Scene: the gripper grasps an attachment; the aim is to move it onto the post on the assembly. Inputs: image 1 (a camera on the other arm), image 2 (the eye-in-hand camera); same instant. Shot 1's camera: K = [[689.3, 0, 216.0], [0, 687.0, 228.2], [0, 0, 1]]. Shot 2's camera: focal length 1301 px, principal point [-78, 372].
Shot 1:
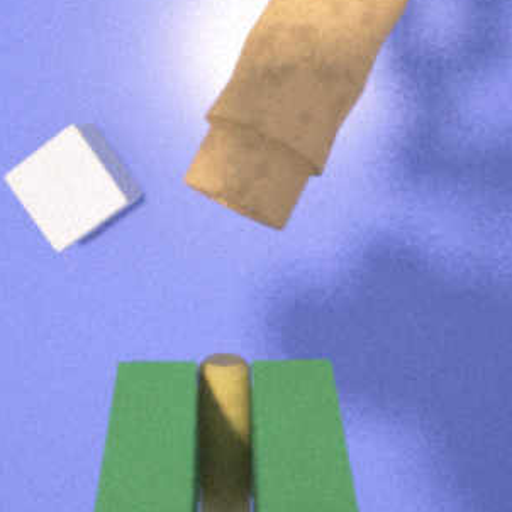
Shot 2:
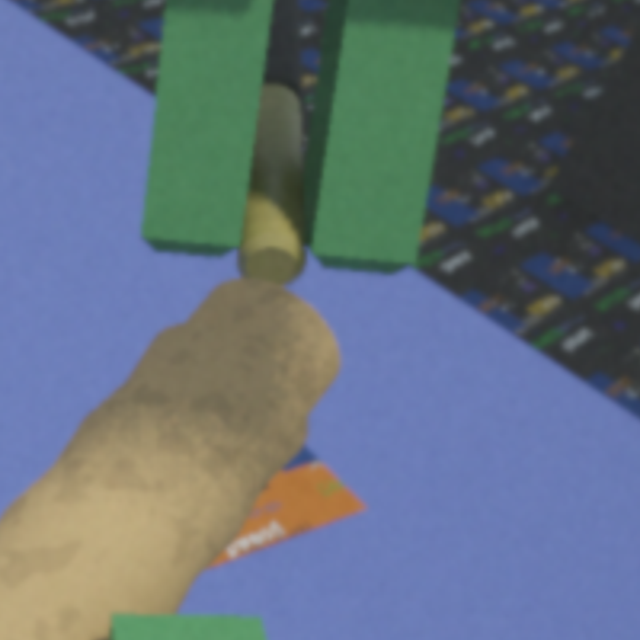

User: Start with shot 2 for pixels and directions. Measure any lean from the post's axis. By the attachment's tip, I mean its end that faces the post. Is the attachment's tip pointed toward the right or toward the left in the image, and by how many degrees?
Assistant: Toward the right, 29°
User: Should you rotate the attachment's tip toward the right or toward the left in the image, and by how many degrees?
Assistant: Toward the left, 29°
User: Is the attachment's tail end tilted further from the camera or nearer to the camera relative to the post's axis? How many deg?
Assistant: further, 8°
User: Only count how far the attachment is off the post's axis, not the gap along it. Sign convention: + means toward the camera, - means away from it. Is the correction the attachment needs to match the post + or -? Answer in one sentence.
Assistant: The correction is -.
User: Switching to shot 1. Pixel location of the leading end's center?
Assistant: [232, 206]
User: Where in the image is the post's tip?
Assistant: [224, 359]
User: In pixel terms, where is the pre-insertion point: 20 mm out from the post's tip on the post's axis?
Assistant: [222, 226]
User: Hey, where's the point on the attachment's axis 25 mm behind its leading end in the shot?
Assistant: [318, 36]
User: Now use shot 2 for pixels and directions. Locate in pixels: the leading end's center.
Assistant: [272, 335]
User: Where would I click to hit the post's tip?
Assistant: [271, 267]
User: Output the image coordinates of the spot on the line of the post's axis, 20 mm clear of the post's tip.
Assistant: [272, 376]
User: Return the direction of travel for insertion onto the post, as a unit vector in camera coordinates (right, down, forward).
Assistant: [0.20, -0.62, 0.76]
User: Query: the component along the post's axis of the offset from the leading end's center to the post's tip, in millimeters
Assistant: 24.0 mm
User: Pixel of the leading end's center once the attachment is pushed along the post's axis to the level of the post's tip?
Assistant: [270, 206]
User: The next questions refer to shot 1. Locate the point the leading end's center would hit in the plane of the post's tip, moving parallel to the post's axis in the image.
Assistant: [233, 380]
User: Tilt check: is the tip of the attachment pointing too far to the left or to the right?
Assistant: left
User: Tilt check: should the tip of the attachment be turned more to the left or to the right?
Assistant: right
